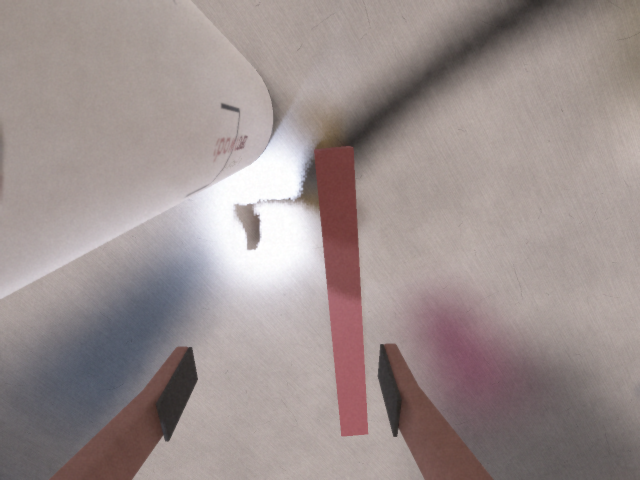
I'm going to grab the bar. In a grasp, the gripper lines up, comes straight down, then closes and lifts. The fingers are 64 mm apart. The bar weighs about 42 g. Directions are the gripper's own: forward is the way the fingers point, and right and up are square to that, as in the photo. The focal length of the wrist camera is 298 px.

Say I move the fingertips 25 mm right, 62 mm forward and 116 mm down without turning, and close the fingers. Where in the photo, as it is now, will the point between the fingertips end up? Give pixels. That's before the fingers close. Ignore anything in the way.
(338, 431)

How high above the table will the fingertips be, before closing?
4 mm

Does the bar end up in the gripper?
No

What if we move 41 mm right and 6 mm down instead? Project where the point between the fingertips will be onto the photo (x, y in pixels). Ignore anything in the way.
(401, 374)

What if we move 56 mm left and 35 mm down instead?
(146, 435)
